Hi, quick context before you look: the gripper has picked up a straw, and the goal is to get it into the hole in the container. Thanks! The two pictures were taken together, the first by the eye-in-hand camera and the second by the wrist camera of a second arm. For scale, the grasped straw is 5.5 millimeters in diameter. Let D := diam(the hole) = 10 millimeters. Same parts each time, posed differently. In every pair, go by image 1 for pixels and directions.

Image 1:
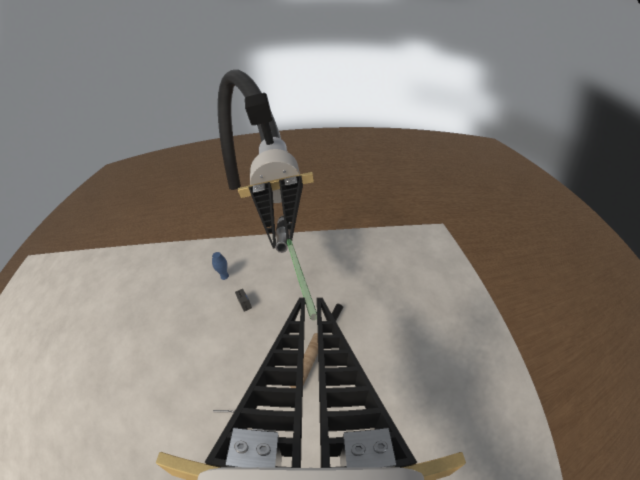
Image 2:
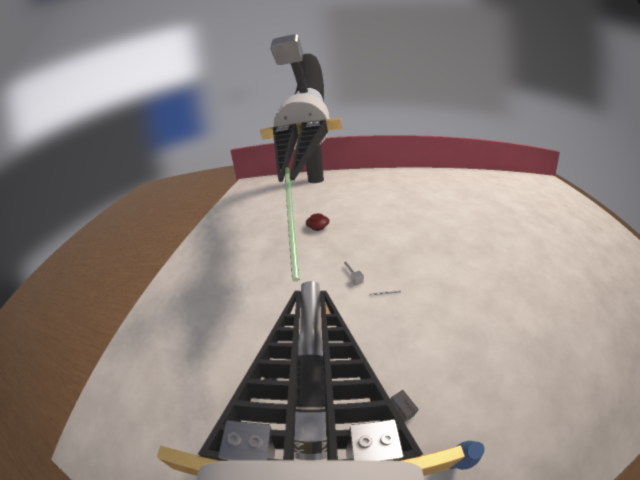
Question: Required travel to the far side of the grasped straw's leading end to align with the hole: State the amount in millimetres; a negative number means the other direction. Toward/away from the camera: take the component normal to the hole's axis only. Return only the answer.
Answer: +8.1
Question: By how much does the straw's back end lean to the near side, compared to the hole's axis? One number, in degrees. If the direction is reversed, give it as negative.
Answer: -1.3
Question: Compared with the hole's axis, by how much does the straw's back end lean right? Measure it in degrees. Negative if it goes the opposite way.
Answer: +6.8

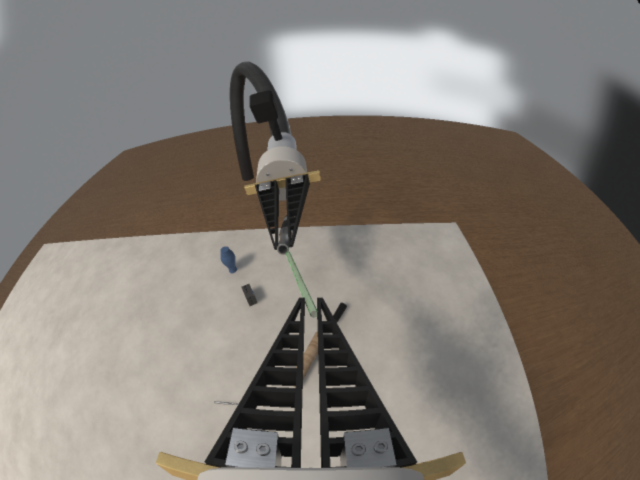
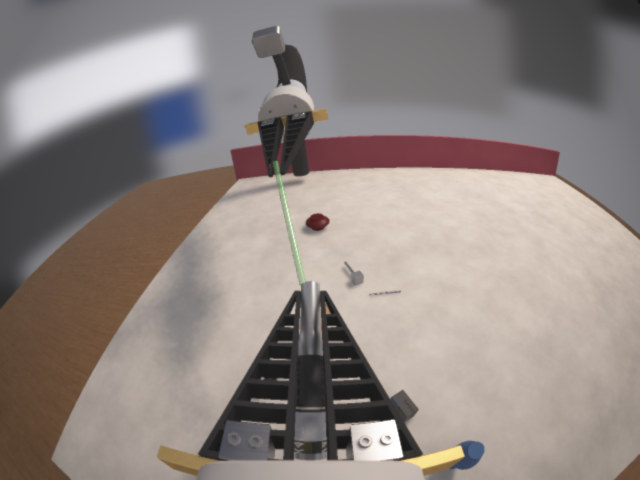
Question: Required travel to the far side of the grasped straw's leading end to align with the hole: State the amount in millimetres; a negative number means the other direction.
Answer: -2.2
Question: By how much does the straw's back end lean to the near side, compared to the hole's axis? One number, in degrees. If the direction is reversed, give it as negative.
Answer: +10.8
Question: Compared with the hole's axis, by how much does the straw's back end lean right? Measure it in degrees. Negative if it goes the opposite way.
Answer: +9.5

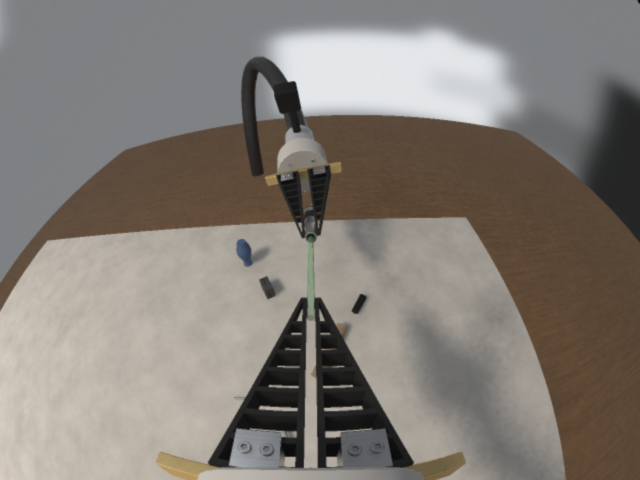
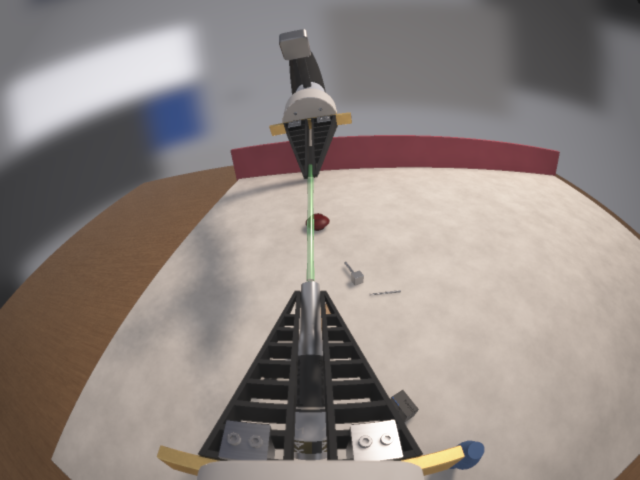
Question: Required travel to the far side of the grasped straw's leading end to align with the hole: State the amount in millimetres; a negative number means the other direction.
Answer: 0.0
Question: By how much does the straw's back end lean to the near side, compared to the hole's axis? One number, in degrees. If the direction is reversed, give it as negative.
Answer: 0.0
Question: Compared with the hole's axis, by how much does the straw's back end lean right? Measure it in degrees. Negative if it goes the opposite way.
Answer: 0.0

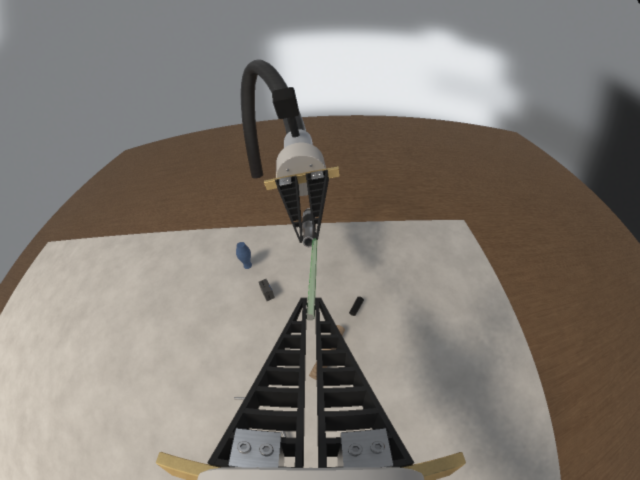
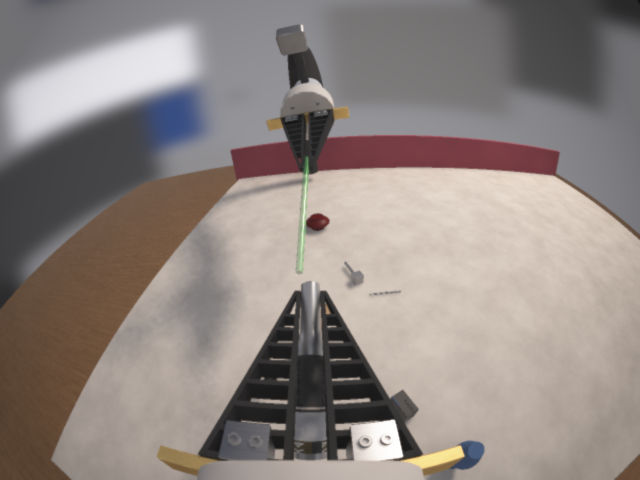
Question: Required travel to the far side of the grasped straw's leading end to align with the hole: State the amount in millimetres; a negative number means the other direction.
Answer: +5.0
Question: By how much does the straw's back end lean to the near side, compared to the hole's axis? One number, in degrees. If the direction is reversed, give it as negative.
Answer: +1.2
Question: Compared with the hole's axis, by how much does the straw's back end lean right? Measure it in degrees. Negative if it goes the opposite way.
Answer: -2.0

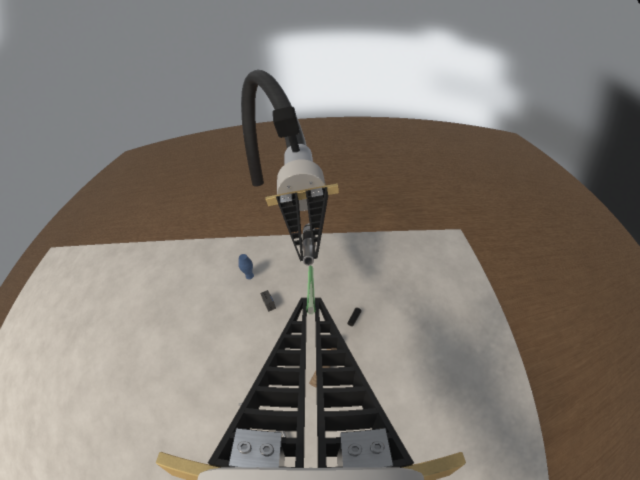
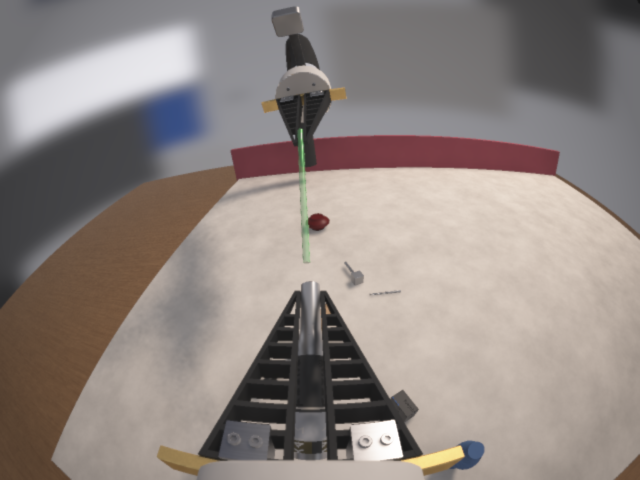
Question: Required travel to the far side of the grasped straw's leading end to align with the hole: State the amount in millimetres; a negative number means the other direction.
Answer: +0.8
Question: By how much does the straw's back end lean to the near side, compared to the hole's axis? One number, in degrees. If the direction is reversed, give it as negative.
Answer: +16.8
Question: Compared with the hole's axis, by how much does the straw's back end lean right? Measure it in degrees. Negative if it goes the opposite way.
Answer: -0.1

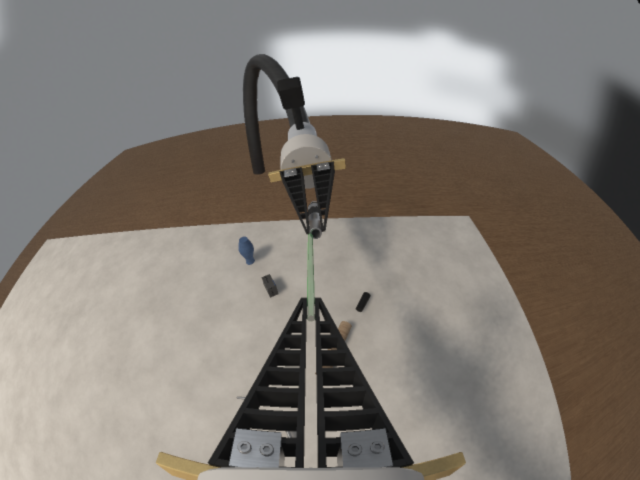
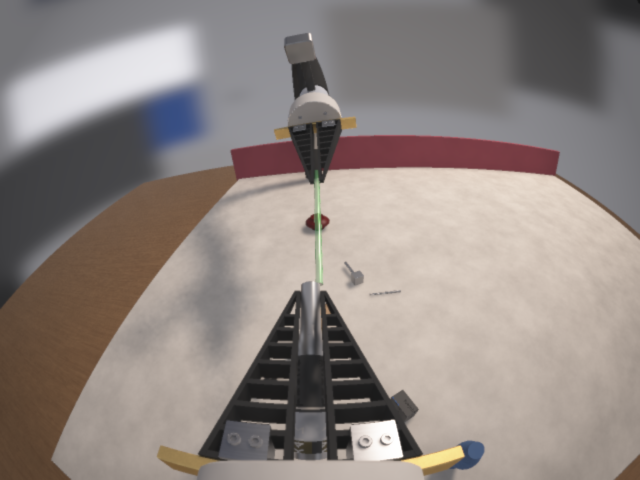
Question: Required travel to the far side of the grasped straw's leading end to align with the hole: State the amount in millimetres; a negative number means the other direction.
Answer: -2.2
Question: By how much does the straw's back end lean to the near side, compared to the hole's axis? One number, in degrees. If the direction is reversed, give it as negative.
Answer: -1.8
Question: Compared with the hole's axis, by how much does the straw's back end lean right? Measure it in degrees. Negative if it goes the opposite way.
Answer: +0.3
